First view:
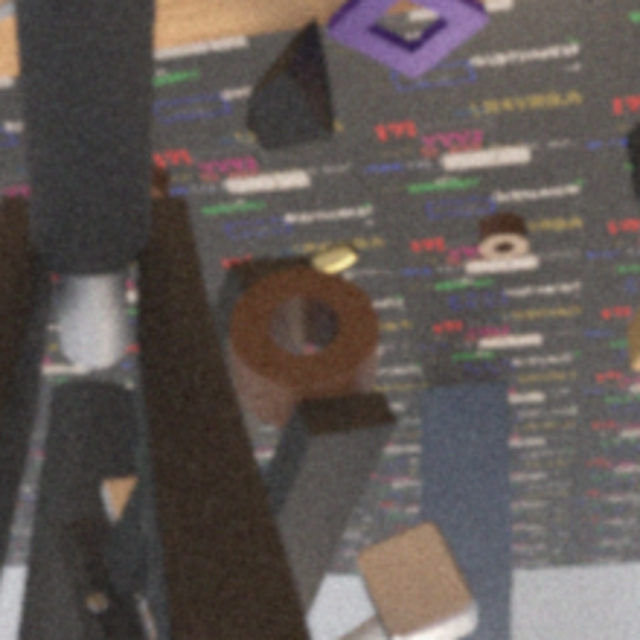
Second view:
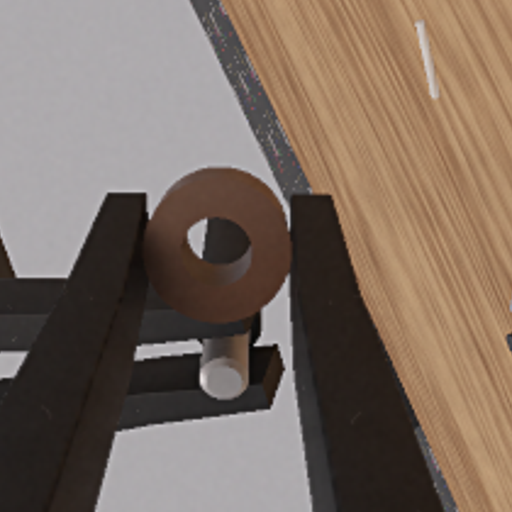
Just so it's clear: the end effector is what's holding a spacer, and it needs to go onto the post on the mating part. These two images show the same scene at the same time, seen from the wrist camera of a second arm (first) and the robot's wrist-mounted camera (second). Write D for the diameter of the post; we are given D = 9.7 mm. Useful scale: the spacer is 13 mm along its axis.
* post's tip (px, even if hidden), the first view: (94, 347)
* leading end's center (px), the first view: (304, 324)
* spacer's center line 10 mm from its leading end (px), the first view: (305, 361)
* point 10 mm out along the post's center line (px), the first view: (95, 388)
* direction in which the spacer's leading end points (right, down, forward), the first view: [-0.14, -0.67, -0.72]
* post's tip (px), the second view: (224, 382)
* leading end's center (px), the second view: (220, 233)
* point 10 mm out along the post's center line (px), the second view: (222, 411)
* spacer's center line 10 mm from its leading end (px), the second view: (217, 247)
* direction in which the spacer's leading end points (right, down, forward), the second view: [0.01, -0.21, 0.98]
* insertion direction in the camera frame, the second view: [0.01, -0.37, 0.93]
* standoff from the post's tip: 5 mm
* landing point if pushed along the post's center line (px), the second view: (221, 223)
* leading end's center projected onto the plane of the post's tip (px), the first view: (308, 304)
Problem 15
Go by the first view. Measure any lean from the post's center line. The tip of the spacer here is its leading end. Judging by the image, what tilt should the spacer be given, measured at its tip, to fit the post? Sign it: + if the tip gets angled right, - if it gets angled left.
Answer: 9°
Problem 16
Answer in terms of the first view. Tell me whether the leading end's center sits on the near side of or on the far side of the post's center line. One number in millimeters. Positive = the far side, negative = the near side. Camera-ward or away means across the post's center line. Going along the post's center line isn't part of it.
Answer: 12
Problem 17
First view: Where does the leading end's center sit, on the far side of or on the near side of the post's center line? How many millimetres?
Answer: far side, 12 mm
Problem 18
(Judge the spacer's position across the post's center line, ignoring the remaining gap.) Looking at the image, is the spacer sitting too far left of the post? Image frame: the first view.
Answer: No
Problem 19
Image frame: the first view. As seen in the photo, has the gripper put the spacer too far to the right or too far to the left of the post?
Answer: It has put it too far to the right.
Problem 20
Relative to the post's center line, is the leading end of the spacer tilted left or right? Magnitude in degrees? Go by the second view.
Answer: right, 1 deg
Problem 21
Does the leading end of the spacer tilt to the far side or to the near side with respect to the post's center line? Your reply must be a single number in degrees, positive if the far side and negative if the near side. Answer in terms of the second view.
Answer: 10
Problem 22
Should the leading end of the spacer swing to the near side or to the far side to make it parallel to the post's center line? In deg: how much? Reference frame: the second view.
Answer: near side, 10 deg
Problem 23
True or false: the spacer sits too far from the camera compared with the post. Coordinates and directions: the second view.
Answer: False
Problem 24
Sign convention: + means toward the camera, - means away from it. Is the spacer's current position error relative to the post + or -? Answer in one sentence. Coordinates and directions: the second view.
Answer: The error is +.
